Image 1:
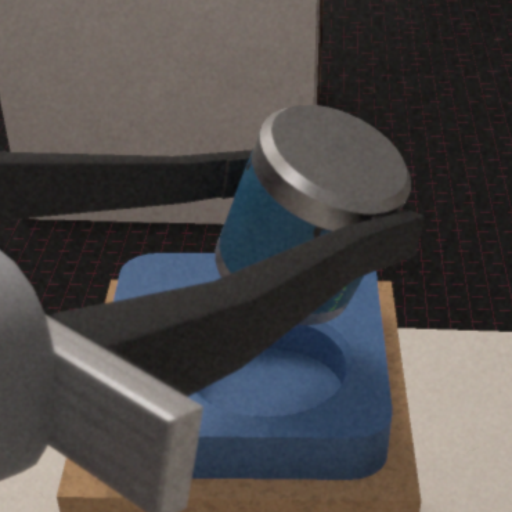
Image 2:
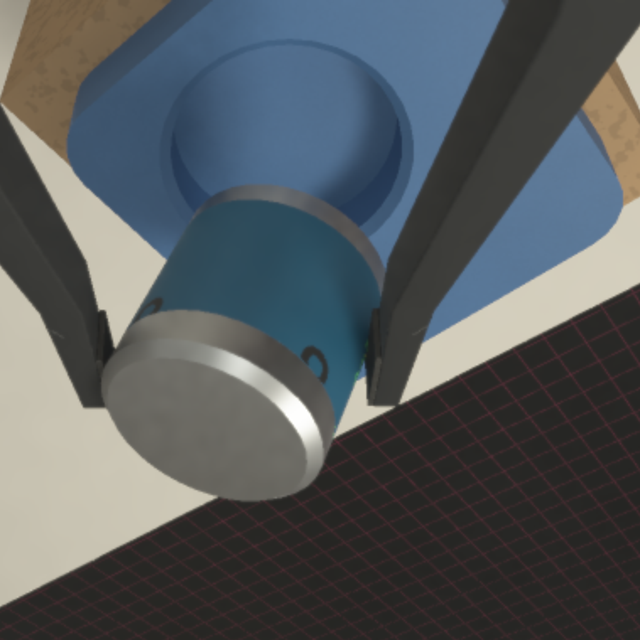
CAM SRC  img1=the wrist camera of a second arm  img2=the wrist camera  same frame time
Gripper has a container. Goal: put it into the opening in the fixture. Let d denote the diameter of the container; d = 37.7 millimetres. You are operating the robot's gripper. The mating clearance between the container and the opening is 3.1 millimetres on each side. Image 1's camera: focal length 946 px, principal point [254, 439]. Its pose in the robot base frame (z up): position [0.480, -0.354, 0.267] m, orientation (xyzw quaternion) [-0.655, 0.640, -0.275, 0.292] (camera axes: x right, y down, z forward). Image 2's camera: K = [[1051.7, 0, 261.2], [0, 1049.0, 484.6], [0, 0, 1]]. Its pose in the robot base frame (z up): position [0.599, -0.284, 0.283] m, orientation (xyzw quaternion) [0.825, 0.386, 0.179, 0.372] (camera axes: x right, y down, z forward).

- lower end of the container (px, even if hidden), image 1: [281, 276]
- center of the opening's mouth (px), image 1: [267, 359]
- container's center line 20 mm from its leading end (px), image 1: [308, 219]
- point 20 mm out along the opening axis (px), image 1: [266, 298]
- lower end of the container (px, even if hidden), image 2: [288, 265]
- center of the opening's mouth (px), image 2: [286, 162]
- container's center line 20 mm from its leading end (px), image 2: [250, 343]
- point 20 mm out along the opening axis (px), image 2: [289, 224]
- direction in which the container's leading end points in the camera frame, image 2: [0.34, -0.77, 0.54]
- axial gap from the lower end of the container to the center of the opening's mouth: 23.8 mm
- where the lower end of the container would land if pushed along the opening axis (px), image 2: [285, 189]
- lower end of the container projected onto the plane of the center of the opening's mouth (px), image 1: [280, 349]
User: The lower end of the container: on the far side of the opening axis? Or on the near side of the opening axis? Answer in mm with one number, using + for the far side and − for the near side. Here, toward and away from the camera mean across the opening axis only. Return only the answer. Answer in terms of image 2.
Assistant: 5.8
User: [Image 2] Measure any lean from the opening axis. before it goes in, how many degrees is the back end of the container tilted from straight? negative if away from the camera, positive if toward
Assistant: -5°
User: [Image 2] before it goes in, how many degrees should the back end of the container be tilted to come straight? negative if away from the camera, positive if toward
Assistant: +5°
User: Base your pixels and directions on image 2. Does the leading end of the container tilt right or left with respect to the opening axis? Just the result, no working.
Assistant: right
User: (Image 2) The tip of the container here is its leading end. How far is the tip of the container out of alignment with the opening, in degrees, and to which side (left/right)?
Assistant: 20 degrees, right
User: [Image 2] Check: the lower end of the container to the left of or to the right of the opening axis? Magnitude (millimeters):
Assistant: 0.3 mm left
